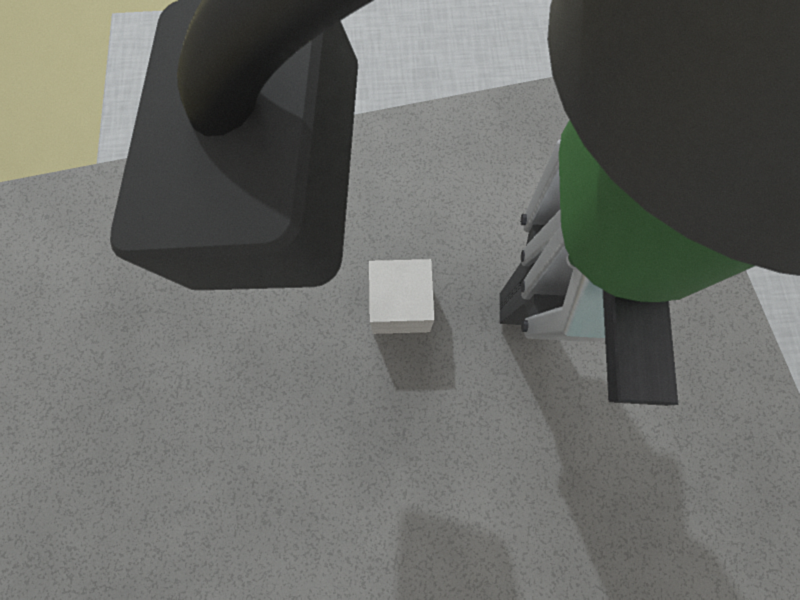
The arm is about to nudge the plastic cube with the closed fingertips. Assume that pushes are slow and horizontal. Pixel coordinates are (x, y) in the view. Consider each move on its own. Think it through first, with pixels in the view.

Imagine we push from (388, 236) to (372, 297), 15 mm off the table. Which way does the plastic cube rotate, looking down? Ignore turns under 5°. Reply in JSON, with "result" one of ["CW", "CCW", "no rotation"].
Center of mass: (400, 298)
Looking along the push, its line passes 13 mm right of the center of mass.
Pushing on the right turns it counterclockwise.
Answer: {"result": "CCW"}

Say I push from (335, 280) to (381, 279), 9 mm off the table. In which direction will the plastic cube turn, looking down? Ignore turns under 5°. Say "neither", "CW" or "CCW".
Center of mass: (400, 298)
Looking along the push, its line passes 11 mm left of the center of mass.
Pushing on the left turns it clockwise.
Answer: CW

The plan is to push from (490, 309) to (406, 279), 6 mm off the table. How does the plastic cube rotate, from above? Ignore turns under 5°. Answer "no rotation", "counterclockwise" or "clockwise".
Center of mass: (400, 298)
Looking along the push, its line passes 12 mm right of the center of mass.
Pushing on the right turns it counterclockwise.
Answer: counterclockwise
